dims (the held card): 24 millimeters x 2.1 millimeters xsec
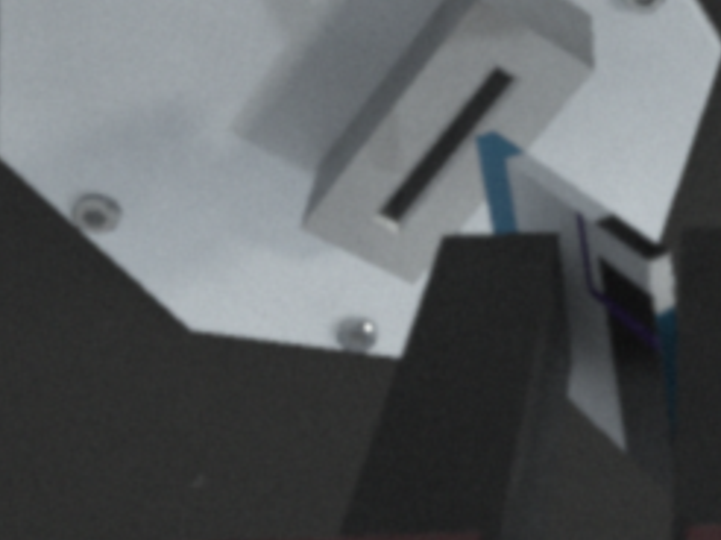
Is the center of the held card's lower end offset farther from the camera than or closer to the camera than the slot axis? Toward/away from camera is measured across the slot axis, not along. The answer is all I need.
closer

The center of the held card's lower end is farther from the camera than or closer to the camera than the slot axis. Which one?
closer

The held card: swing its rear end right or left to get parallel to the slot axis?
left

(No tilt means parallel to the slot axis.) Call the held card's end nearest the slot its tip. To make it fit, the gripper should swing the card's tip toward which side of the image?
Right

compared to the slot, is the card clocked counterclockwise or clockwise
counterclockwise

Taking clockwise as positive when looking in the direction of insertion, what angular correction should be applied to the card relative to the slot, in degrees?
41°

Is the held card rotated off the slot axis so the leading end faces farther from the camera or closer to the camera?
farther

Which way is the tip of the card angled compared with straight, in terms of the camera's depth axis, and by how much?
Away from the camera, 16°
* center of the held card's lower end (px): (502, 239)
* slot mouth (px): (444, 151)
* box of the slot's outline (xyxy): [377, 70, 514, 227]
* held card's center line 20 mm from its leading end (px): (600, 321)
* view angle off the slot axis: 34 degrees
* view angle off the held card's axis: 35 degrees

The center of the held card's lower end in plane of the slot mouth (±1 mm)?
no
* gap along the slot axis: 18.4 mm
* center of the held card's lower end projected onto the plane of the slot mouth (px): (508, 141)
